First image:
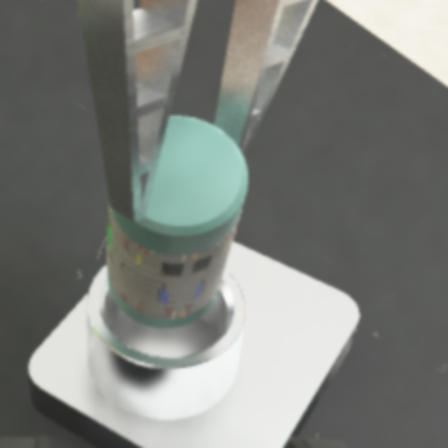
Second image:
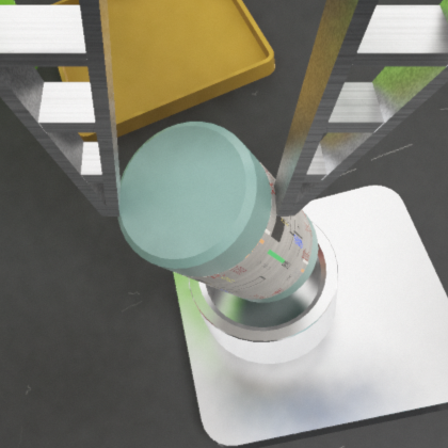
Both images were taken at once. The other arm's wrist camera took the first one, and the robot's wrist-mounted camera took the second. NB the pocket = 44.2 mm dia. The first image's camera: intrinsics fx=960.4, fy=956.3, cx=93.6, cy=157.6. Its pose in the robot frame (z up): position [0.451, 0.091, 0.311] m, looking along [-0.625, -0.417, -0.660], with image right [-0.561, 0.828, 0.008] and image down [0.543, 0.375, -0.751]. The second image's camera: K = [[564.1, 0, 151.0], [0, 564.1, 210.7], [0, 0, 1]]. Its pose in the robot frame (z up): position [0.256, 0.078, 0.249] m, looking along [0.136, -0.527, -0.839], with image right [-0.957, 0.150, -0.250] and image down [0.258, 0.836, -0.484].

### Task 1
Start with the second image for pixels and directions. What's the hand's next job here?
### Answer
Tilt the held container's rear end 14° right and 11° farther from the camera, pivoting on its lower end. Shift the held container 2.9 mm left and 4.0 mm closer to the camera. Then slide it straight in.
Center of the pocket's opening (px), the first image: (166, 303)
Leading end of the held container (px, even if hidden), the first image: (163, 277)
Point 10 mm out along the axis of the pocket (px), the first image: (167, 284)
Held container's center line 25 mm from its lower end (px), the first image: (167, 246)
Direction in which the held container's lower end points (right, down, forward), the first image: [0.00, 0.51, 0.86]
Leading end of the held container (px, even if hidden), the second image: (264, 249)
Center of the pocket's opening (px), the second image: (260, 269)
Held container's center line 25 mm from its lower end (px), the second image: (242, 234)
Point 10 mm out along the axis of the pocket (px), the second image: (258, 258)
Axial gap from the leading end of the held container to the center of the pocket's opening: 8.4 mm
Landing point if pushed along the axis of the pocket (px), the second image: (266, 258)
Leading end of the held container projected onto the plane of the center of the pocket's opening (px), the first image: (161, 292)
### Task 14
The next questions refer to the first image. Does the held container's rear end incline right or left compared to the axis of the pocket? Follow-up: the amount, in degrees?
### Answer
2° right
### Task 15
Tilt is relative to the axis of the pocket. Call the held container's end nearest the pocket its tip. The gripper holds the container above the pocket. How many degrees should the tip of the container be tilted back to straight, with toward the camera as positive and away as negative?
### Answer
+18°
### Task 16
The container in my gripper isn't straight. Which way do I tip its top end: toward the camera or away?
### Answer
Away from the camera.
